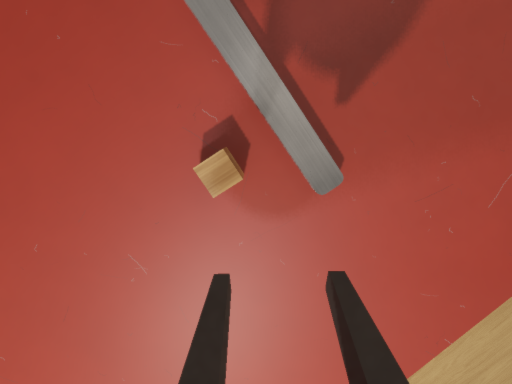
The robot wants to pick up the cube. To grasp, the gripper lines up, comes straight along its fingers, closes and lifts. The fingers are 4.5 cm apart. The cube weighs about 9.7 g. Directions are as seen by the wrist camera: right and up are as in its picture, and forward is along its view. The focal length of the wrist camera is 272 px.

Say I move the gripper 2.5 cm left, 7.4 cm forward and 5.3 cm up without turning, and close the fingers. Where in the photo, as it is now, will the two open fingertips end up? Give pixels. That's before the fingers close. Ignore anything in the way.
(206, 176) and (267, 175)

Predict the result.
A finger hits the cube on the way in.
